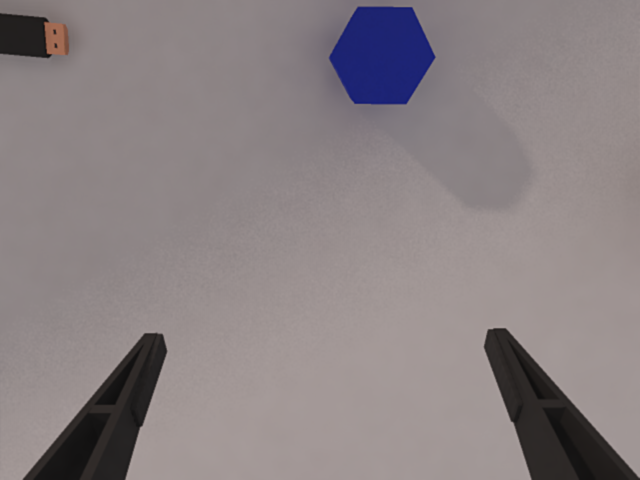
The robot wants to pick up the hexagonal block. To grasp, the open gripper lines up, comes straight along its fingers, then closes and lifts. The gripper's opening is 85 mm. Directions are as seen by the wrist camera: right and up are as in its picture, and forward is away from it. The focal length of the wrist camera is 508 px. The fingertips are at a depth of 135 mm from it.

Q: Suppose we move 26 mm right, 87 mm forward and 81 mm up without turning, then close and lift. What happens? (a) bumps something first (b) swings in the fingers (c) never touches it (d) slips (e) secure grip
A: c
